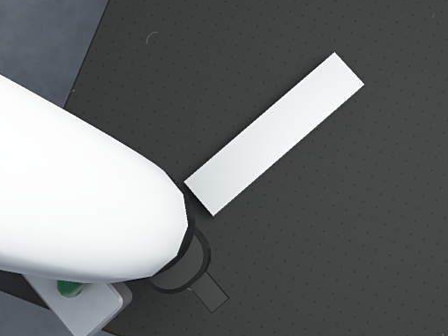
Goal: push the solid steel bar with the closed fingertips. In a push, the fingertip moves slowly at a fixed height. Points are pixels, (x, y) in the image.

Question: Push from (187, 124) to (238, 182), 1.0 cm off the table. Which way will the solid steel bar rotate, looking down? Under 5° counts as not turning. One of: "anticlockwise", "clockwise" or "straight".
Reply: anticlockwise
